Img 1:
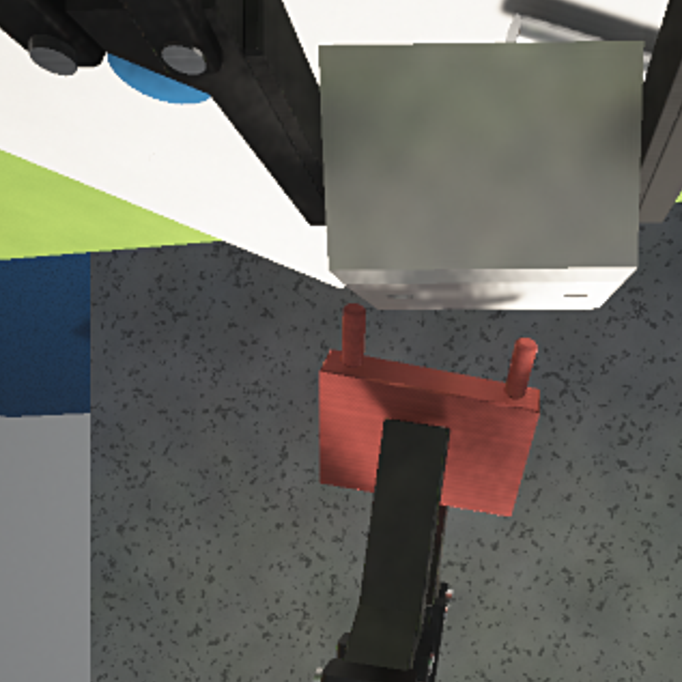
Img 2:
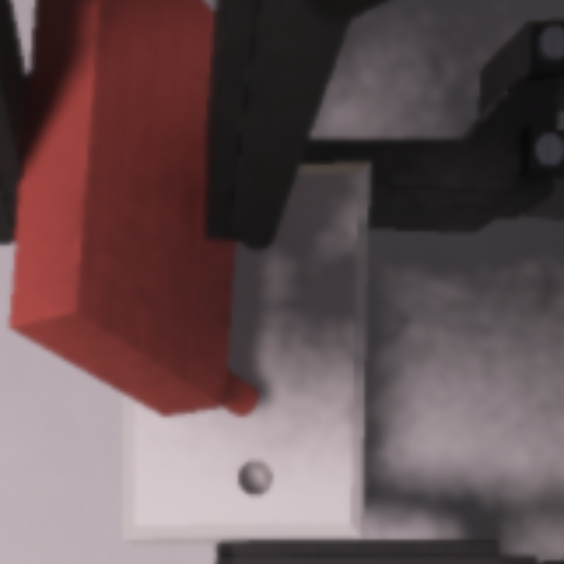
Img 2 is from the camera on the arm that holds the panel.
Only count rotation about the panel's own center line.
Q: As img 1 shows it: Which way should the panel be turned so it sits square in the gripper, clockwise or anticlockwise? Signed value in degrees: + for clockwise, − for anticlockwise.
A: 5
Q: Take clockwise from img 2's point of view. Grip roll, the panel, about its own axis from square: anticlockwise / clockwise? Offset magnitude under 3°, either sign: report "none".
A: Clockwise
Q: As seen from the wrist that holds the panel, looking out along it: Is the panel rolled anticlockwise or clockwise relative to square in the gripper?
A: Clockwise
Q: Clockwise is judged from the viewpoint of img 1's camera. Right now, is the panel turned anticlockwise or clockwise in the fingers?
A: Anticlockwise
